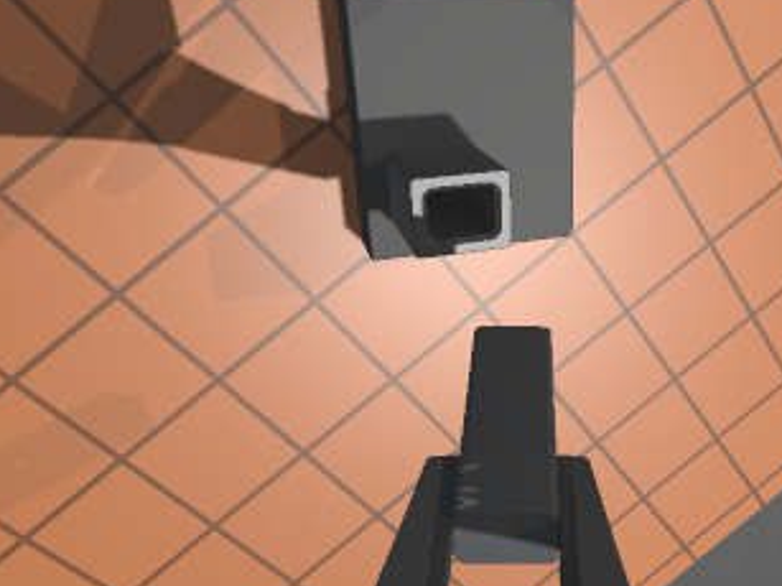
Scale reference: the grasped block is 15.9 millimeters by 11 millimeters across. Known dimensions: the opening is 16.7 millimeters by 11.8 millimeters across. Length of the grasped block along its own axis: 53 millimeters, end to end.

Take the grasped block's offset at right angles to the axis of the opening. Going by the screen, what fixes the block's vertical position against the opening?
Bring it higher

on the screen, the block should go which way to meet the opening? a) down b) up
b

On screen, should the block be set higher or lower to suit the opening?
higher

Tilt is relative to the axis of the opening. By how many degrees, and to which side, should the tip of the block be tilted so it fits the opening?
20° to the left

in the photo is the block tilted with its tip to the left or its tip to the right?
right

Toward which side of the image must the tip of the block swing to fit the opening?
Left

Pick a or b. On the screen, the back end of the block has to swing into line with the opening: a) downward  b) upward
b
